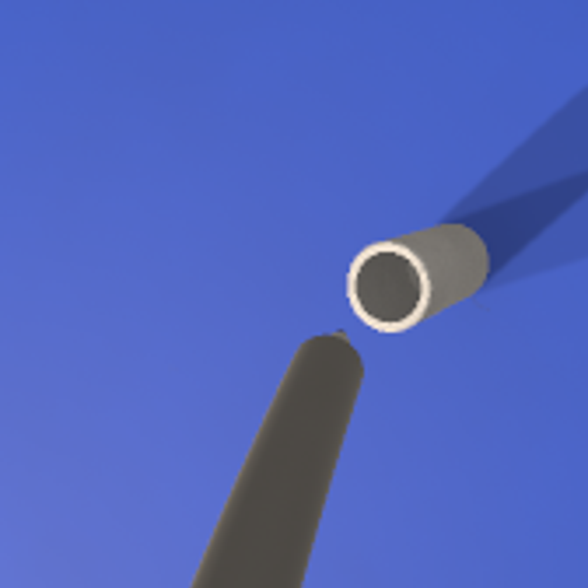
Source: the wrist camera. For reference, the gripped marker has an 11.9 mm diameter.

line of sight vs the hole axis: 23°
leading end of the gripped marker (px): [342, 332]
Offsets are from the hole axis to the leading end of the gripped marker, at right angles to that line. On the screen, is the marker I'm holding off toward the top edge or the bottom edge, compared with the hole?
bottom
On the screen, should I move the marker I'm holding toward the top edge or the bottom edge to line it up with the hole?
top
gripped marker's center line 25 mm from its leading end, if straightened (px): [276, 364]
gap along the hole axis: 11.9 mm
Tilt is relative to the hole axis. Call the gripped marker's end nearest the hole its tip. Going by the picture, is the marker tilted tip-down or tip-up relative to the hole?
tip-up
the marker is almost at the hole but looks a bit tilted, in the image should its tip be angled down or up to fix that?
its tip should be angled down.
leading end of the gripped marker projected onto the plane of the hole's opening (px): [368, 320]
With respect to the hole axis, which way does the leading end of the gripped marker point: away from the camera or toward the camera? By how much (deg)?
10° away
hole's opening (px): [388, 287]
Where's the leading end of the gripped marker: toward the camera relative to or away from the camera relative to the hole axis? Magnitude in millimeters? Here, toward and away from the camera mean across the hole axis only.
6.1 mm away
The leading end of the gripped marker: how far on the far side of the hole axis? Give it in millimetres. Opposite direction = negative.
6.1
